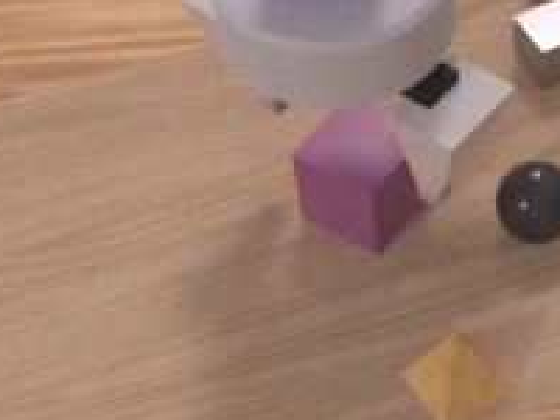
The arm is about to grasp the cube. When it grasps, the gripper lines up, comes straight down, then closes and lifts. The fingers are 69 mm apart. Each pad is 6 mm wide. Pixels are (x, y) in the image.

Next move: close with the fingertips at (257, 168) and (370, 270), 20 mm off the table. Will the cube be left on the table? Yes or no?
Yes
